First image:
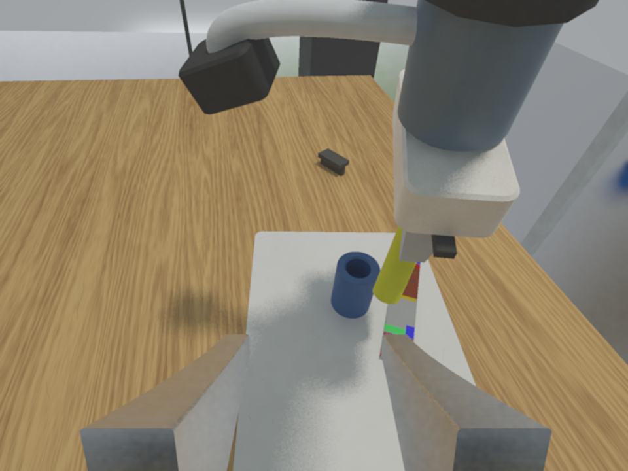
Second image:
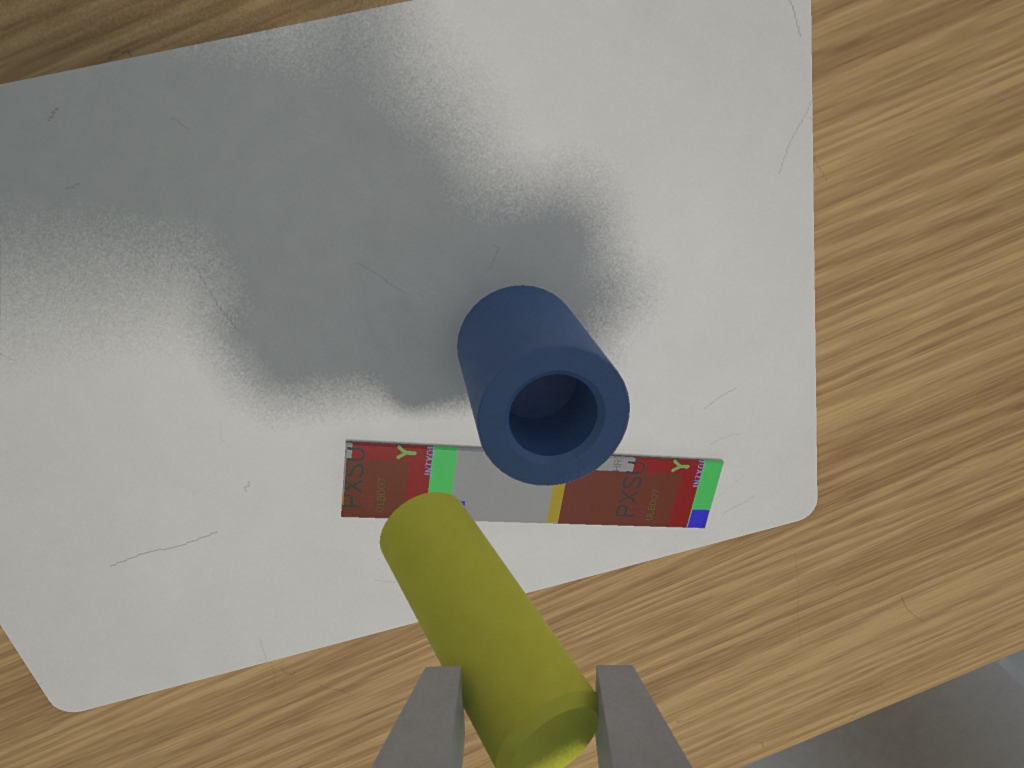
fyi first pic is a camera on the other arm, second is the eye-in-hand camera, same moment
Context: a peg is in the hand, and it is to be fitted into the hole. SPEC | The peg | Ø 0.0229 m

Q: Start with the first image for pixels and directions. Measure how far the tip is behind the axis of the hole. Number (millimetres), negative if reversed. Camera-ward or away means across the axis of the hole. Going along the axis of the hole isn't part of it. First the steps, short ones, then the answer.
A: The first image: tip at (385, 296), hole at (358, 267)
The second image: tip at (420, 524), hole at (555, 418)
Let g be the gap along the axis, d the offset away from the first image's camera, and s the offset to the right in the first image
s ≈ 28.9 mm
In the first image it looks -18.2 mm out along the axis: 0.66 g + 0.75 d - 0.05 s = -18.2
In the second image it looks -41.8 mm across the axis (right is positive): 0.81 d - 0.59 s = -41.8
Solving: g = 9.3 mm, d = -30.6 mm
Answer: -30.6

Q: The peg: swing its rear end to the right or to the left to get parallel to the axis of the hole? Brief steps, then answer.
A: Tip at (385, 296)
30 mm back along its center line: (398, 266)
If it were straight, that would be at (393, 273)
The difference has a component of 3.0 px to the right
At about 1.33 px/mm, that's 3.0 / 1.33 = 2.3 mm
Its rear end leans asin(2.3 / 30) = 4° that way, so its tip points to the left
Answer: Left

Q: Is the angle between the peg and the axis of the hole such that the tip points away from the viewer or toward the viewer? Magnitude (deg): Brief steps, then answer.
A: If it were straight, the peg would be seen about 38° from end-on
It's seen about 59° from end-on
Its rear end leans 59 - 38 = 21° away from the viewer, so its tip points toward the viewer
Answer: 21 deg toward
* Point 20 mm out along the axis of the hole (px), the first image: (362, 252)
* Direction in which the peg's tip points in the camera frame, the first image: [-0.25, 0.87, 0.43]
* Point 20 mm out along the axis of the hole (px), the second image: (573, 456)
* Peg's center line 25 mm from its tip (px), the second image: (463, 593)
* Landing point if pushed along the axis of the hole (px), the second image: (418, 504)
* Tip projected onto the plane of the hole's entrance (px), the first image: (382, 303)

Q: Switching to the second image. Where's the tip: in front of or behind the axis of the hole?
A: Behind

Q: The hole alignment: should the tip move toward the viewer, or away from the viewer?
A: Toward
